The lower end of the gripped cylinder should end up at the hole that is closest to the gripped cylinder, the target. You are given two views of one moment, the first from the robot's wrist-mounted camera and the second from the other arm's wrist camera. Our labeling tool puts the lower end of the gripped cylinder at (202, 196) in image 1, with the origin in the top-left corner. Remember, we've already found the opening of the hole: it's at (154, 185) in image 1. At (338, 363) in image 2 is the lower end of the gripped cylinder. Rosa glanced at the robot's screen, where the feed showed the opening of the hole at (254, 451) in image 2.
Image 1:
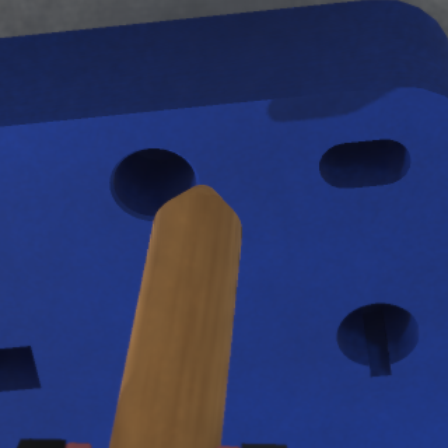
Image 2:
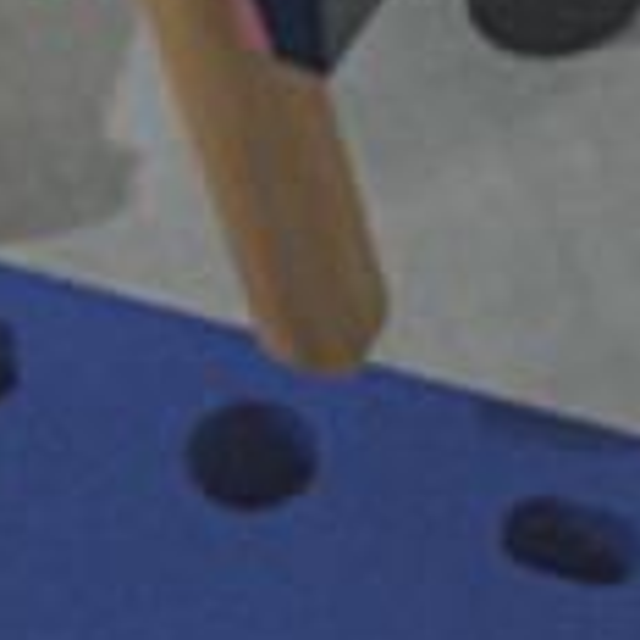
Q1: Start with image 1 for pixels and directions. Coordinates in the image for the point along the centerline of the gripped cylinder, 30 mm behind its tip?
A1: (176, 374)

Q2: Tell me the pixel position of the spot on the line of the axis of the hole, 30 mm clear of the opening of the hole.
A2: (142, 341)

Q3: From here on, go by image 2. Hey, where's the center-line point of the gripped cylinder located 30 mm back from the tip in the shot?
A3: (255, 102)

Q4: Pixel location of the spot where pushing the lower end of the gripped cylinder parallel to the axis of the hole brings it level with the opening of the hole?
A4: (351, 433)

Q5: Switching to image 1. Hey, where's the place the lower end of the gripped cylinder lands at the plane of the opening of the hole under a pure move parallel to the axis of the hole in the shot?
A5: (203, 154)

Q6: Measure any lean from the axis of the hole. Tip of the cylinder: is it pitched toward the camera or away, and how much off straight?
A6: Toward, 2°

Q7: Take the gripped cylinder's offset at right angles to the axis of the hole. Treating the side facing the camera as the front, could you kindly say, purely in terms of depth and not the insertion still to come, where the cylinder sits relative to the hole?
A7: In front of it

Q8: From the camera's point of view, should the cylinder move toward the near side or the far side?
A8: Toward the far side.
